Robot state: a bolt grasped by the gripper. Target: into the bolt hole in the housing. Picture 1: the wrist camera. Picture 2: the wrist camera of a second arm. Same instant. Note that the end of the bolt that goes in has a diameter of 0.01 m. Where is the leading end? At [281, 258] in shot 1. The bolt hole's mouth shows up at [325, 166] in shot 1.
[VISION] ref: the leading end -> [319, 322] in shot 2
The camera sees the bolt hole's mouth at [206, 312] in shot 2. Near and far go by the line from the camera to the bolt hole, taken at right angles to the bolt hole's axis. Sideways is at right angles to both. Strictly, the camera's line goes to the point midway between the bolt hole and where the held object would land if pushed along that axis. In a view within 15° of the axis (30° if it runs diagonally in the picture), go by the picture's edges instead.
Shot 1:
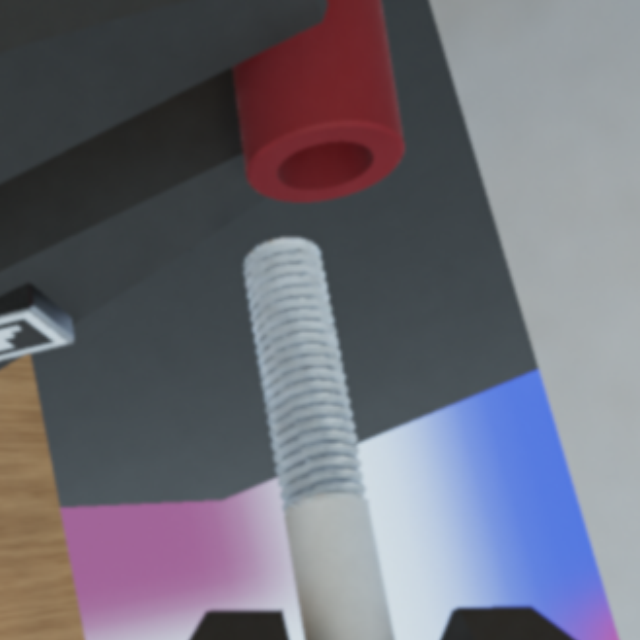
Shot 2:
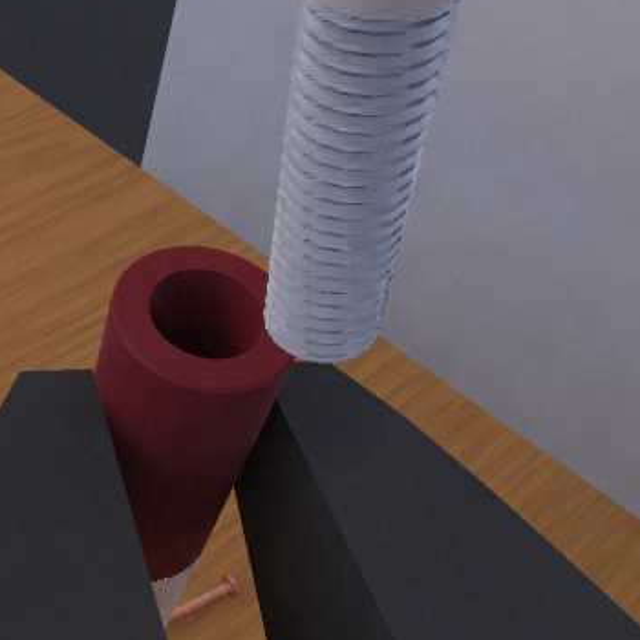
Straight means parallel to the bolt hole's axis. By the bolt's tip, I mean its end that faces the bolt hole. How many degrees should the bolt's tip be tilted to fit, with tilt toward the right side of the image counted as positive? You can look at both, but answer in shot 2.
-10°
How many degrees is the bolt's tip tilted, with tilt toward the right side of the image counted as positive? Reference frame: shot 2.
10°
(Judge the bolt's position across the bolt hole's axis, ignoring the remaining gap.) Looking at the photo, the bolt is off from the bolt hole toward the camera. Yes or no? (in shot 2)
Yes
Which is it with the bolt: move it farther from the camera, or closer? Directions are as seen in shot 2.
Move it farther from the camera, 3 mm.
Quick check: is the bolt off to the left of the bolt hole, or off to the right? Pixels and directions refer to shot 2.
It's off to the right.
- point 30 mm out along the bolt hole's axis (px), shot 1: [359, 407]
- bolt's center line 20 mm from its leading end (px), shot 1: [306, 400]
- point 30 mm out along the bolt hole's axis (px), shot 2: [292, 64]
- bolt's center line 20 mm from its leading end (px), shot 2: [351, 147]
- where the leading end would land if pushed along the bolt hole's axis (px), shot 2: [295, 371]
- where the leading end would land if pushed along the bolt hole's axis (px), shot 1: [274, 204]
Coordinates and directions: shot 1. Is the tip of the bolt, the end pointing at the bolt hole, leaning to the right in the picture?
No
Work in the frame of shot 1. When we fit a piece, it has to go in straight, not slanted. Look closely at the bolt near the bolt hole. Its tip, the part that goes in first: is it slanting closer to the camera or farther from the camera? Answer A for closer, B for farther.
B
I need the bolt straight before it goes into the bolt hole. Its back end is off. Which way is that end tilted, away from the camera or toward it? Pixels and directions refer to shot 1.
Toward the camera.
